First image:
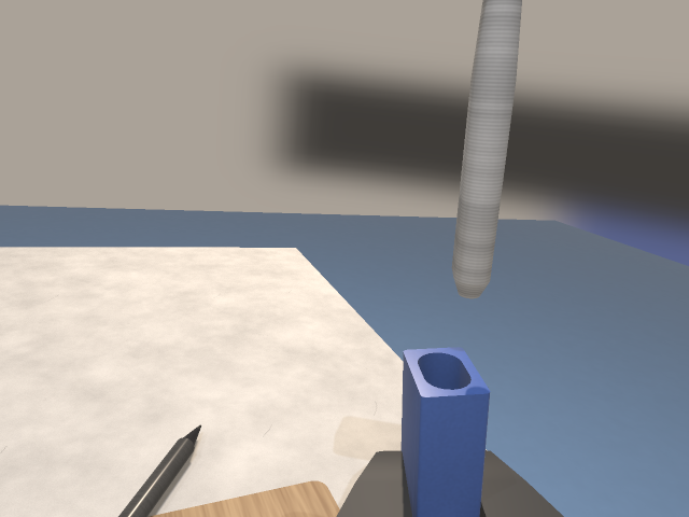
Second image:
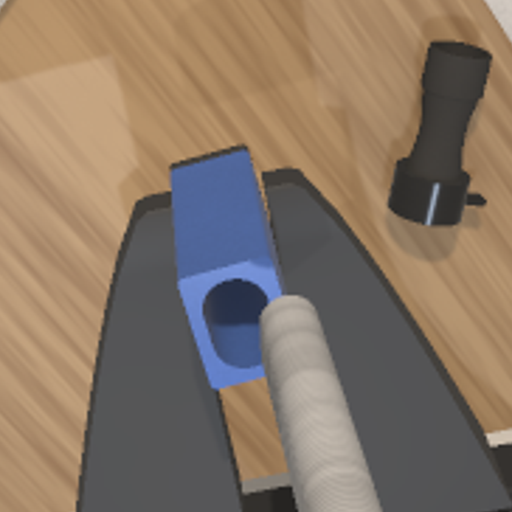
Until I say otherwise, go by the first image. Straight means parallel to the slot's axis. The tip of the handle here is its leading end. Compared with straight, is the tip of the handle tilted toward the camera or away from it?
The tip is tilted 1.6° away from the camera.
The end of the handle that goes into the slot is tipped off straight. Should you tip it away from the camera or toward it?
toward
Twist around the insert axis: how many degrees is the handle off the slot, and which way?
12.3°, clockwise
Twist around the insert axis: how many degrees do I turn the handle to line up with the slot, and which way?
12.3°, counterclockwise
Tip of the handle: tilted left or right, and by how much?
Left by 2.6°
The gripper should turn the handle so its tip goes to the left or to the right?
So the tip goes to the right.
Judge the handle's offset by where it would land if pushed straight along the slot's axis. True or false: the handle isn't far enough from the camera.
False
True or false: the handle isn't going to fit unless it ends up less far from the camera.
True
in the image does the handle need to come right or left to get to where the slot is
left
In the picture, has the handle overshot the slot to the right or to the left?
It has overshot to the right.
